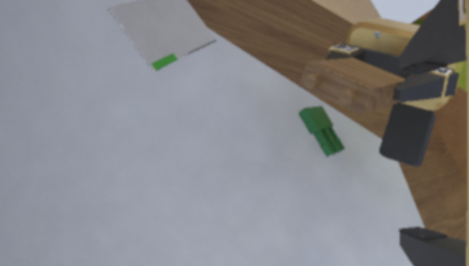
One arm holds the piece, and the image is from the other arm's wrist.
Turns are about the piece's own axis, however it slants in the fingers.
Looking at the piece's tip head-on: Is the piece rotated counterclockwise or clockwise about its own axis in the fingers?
Clockwise
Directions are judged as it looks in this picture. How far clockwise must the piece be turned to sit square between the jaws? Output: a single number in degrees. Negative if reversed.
-8
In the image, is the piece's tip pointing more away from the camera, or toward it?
Toward
